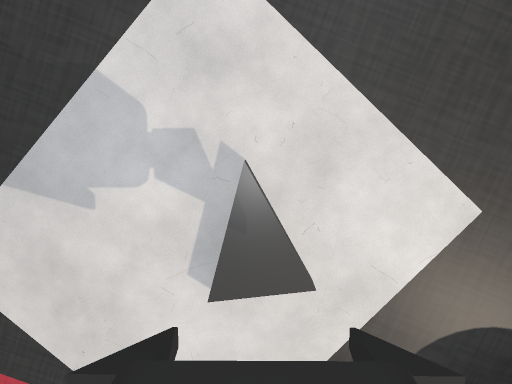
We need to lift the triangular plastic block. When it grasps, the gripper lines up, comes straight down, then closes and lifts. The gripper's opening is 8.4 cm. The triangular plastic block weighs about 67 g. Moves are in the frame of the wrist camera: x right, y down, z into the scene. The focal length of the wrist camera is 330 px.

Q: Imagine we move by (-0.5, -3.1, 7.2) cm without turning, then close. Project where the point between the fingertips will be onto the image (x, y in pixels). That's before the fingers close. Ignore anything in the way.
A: (253, 248)

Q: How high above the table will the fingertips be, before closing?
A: 1.0 cm

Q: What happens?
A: It's held firmly, and lifts cleanly.

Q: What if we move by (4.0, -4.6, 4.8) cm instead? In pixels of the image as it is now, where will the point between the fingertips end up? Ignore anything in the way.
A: (324, 231)

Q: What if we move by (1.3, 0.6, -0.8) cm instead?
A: (291, 356)

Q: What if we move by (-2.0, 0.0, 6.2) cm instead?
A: (231, 296)
